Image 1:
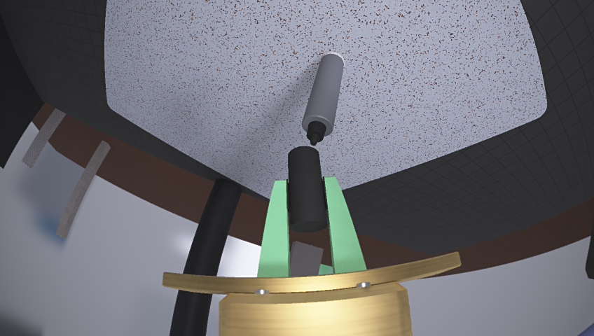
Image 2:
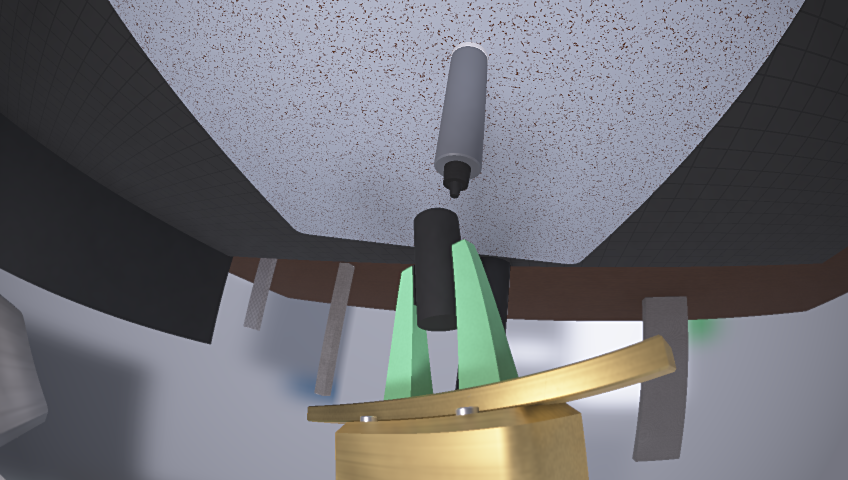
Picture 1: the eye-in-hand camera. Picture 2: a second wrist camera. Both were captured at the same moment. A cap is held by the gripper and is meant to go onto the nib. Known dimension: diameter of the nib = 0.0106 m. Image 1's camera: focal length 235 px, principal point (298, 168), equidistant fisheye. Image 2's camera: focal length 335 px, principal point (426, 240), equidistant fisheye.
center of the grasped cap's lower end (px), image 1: (303, 155)
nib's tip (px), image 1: (313, 143)
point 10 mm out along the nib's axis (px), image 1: (309, 158)
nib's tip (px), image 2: (454, 196)
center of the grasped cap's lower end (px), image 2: (436, 221)
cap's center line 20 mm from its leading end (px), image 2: (440, 272)
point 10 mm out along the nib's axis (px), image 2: (451, 220)
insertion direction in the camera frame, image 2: [0.14, -0.92, 0.36]
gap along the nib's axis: 11.6 mm
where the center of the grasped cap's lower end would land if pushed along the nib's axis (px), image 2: (440, 192)
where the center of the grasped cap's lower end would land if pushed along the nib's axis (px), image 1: (308, 137)
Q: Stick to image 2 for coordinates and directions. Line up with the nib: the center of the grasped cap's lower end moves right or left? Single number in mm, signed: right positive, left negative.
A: 5.3
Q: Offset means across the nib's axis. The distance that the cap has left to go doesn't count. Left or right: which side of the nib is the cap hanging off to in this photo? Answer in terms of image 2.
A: left
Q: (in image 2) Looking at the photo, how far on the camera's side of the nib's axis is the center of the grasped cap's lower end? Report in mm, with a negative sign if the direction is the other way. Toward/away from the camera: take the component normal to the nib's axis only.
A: 1.4
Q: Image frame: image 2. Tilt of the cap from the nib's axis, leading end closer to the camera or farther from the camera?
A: farther
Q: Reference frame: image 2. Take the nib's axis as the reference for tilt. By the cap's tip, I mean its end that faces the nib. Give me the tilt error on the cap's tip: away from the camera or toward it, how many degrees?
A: Away from the camera, 11°
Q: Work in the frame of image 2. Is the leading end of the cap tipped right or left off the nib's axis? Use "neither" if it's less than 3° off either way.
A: left
